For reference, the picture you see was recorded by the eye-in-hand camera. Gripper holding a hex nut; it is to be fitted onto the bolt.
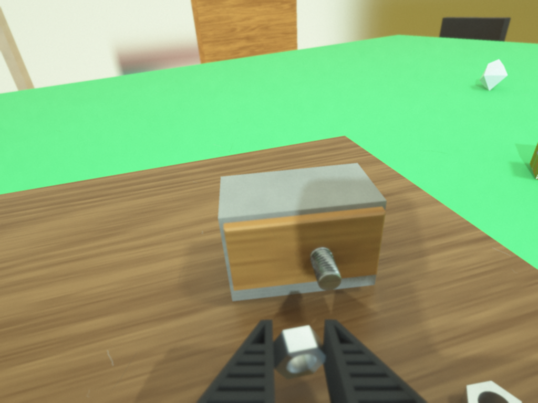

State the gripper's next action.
Swing the hex nut's tail end 6.3° left and 4.4° toward the camera, pivoting on its leading end. Shift the hex nut 15 mm right and 1 mm toward the camera. Then guide it straight on.

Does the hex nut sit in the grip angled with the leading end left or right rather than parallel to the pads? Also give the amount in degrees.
Left, 12.0°

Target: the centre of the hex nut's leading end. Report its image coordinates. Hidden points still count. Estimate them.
(294, 341)

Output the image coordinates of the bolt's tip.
(330, 282)

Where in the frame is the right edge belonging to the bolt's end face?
(341, 279)

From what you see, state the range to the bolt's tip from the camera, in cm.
11.3 cm

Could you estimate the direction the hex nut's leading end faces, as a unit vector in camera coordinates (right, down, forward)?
[-0.21, -0.55, 0.81]

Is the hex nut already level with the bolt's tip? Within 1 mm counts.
No

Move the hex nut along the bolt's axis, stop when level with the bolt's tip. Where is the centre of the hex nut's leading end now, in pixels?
(286, 294)
